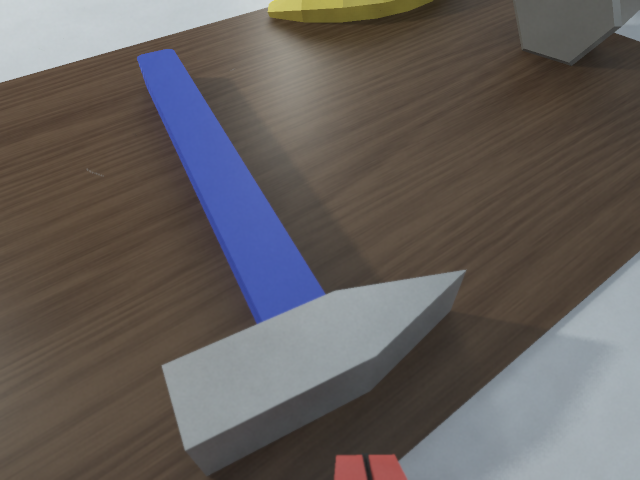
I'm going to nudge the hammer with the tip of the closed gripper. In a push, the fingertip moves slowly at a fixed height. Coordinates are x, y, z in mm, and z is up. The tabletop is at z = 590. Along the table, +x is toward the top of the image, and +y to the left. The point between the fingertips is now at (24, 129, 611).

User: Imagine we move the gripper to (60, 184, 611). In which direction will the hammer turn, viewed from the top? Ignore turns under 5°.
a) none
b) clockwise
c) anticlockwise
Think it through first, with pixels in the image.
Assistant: The push goes from (364, 469) to (182, 342).
In the image, it goes mostly left.
The center of mass is at (289, 325). Projected to the push's height, it's at (288, 312).
The push's line passes below the center of mass.
Pushing left, below the center of mass, turns it clockwise.
Answer: b

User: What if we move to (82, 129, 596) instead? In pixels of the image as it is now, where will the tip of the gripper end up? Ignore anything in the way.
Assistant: (351, 308)

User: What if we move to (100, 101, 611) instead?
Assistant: (424, 244)

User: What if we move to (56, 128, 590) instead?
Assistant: (355, 380)

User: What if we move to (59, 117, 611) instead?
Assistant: (394, 344)

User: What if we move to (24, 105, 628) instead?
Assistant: (474, 448)

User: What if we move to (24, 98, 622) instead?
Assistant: (496, 455)
